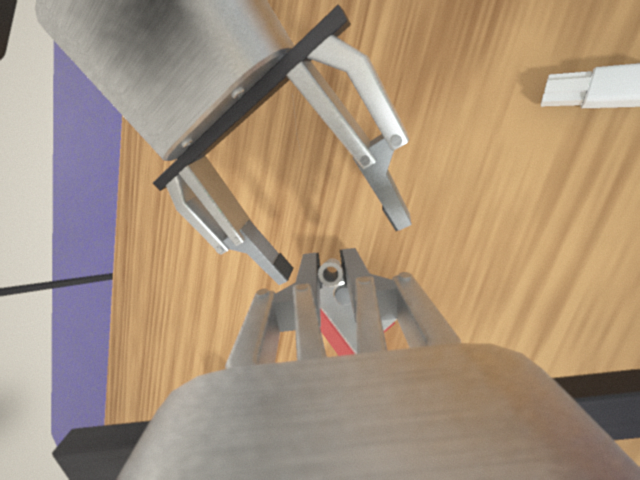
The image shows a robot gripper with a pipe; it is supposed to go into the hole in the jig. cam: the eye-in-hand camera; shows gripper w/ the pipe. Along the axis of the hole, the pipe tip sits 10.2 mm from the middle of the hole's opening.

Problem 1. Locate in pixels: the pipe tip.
(332, 266)
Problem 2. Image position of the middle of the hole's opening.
(344, 293)
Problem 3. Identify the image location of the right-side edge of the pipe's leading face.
(341, 266)
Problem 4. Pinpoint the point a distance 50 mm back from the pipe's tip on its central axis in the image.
(330, 273)
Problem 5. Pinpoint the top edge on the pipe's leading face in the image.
(332, 258)
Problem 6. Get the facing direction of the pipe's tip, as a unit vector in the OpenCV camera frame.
[0.06, 0.04, 1.00]
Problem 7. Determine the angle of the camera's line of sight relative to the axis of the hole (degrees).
12°
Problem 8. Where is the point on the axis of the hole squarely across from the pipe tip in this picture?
(344, 289)
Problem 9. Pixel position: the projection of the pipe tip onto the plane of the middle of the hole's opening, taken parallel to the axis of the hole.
(333, 271)
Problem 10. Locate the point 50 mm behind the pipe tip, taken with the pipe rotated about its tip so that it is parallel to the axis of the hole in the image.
(327, 233)
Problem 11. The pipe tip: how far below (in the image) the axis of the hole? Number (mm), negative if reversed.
-14.4
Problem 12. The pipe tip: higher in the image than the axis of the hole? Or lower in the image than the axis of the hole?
higher
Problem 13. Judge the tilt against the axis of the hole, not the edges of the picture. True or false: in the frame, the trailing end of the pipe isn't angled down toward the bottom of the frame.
False
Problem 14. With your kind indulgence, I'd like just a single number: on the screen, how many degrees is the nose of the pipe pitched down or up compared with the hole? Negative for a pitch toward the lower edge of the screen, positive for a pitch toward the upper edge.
+21°
